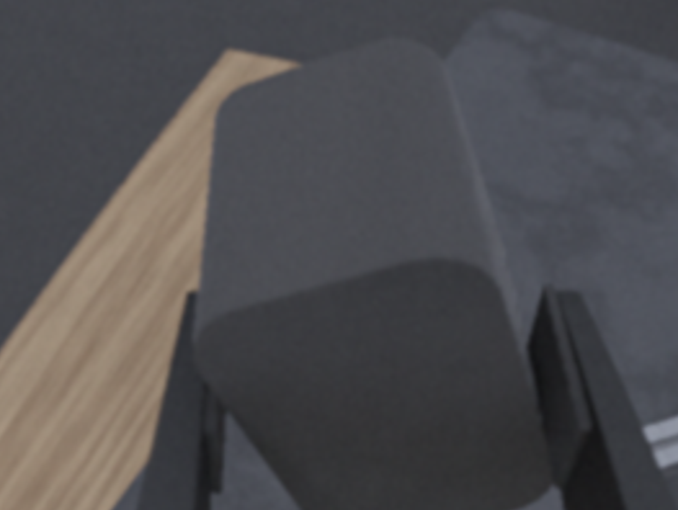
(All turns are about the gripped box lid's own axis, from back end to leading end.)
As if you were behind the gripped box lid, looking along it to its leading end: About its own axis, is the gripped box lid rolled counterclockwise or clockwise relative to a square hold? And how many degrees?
Counterclockwise, 22°
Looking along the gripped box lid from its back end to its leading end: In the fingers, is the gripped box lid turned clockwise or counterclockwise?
Counterclockwise
